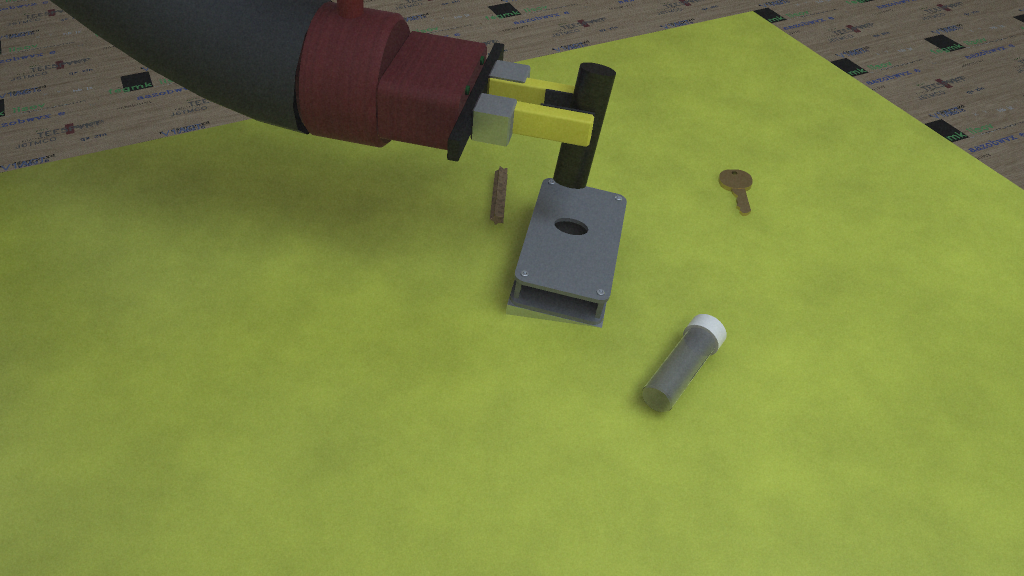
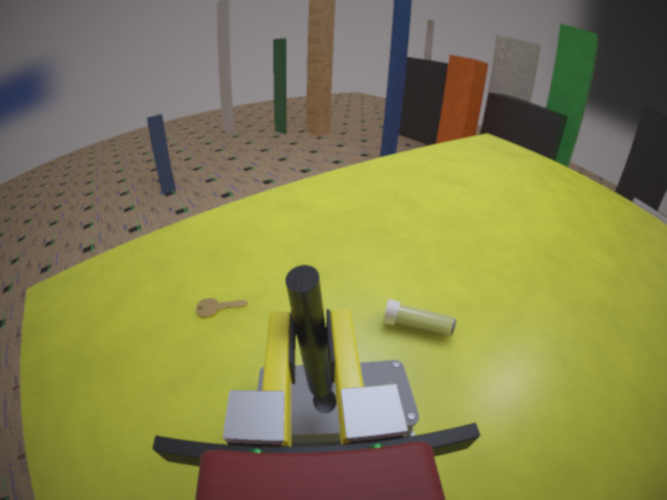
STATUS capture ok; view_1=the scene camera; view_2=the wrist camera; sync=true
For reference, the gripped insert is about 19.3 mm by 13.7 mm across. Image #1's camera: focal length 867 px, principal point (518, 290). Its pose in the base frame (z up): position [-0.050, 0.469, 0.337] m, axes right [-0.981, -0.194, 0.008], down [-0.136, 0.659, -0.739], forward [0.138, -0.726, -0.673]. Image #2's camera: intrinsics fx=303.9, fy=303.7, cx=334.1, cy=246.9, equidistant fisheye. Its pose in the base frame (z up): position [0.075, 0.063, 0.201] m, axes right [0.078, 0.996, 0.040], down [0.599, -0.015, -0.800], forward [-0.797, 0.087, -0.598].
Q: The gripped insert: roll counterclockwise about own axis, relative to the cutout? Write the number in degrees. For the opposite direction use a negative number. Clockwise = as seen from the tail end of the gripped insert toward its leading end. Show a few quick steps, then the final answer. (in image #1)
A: Across its leading end, its midline runs from (553, 177) to (585, 185)
Matched to the cutout, that would run from (553, 177) to (585, 185)
So it's rolled about 0°
Final answer: 0
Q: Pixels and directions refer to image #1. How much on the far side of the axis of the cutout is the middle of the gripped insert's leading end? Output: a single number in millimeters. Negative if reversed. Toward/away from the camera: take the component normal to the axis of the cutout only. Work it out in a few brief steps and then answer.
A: Image #1: leading end at (569, 181), cutout at (571, 226)
Image #2: leading end at (320, 382), cutout at (324, 400)
Let g be the gap along the axis, d the offset away from image #1's camera, and s the offset to the right in image #1
s ≈ -6.9 mm
In image #1 it looks 24.3 mm out along the axis: 0.78 g + 0.62 d + 0.01 s = 24.3
In image #2 it looks -2.4 mm across the axis (right is positive): -1.0 d - 0.08 s = -2.4
Solving: g = 28.9 mm, d = 3.0 mm
Final answer: 3.0
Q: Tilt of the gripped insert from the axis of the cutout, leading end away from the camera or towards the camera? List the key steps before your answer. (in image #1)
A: If it were straight, the gripped insert would be seen about 54° from end-on
It's seen about 60° from end-on
Its tail end leans 60 - 54 = 6° away from the camera, so its leading end points towards the camera
Final answer: Towards
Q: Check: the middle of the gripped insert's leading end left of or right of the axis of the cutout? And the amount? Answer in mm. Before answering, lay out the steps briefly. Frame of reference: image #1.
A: Leading end at (569, 181), cutout at (571, 226)
Gap along the axis ≈ 28.7 mm
Pushed straight in, it lands at (560, 220)
Its miss has a component of 11.7 px left
Scale that way ≈ 1.71 px/mm
Offset = 11.7 / 1.71 = 6.8 mm
Final answer: Left, 6.8 mm
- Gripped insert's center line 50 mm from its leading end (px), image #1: (589, 101)
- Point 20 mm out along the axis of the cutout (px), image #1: (577, 199)
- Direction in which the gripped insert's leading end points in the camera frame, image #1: [-0.18, 0.77, 0.61]
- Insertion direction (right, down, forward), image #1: [-0.14, 0.71, 0.69]
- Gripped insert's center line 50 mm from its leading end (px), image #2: (308, 313)
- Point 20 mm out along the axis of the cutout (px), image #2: (324, 381)
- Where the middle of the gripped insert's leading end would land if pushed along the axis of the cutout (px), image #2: (320, 409)
